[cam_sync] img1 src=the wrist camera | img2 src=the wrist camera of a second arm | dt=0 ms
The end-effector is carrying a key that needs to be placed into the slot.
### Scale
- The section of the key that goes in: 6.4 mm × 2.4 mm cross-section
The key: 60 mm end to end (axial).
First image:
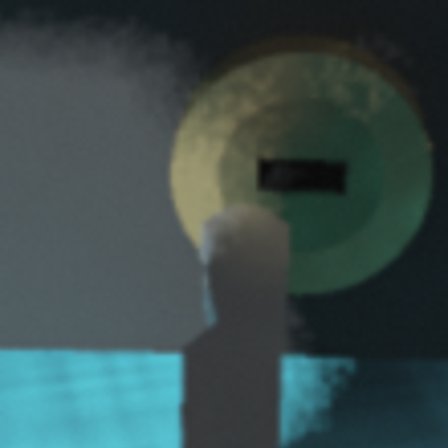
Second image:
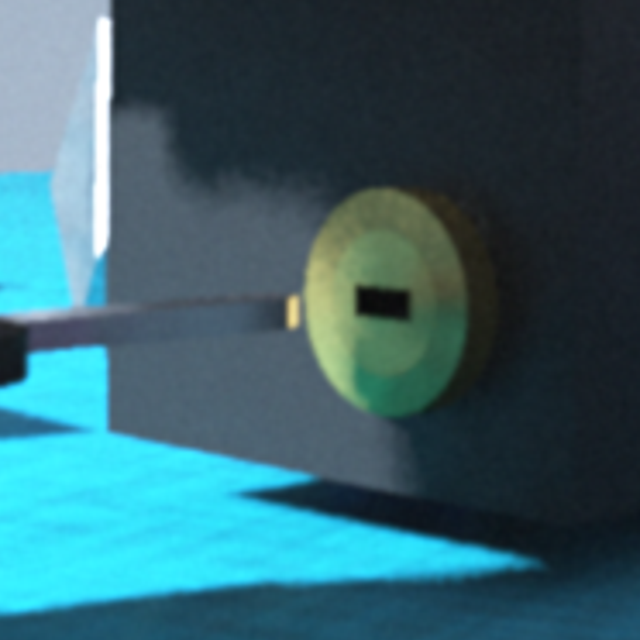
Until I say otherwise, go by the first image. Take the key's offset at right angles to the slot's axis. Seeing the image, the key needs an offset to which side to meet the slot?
The right
